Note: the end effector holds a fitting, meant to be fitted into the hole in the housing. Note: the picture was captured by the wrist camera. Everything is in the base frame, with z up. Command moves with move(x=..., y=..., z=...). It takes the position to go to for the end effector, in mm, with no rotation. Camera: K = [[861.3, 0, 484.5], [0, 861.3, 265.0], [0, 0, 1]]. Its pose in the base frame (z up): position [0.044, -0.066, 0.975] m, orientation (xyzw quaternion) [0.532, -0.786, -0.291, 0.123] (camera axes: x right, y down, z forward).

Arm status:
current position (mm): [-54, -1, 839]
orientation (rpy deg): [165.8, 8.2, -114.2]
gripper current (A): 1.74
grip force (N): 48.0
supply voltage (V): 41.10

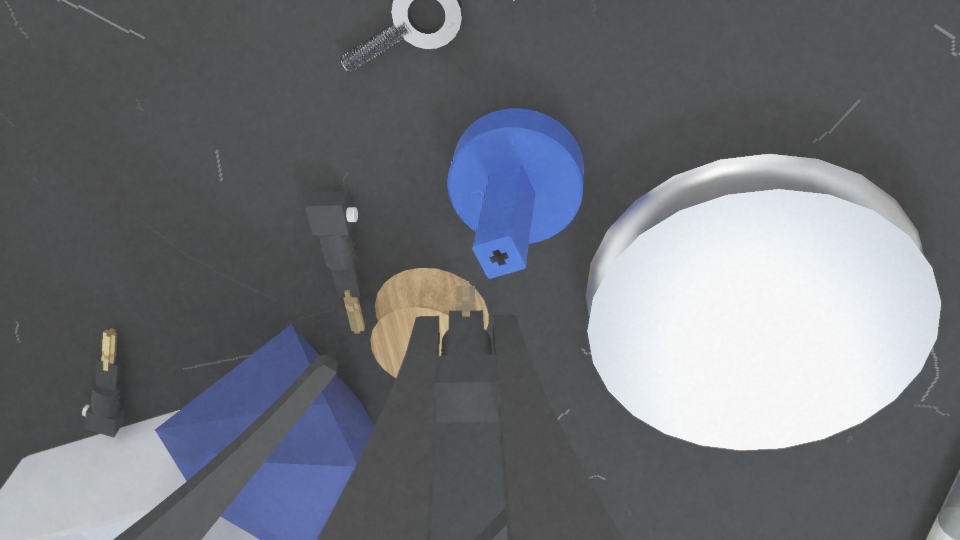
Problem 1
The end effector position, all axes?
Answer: [-54, -1, 839]
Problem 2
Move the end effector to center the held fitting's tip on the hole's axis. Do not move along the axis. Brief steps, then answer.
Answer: Now at [-54, -1, 839]
Move by [-1, -7, 0]
x: -54 - 1 = -55
y: -1 - 7 = -8
z: 839 + 0 = 839
=> move(x=-55, y=-8, z=839)
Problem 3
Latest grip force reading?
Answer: 48.0 N
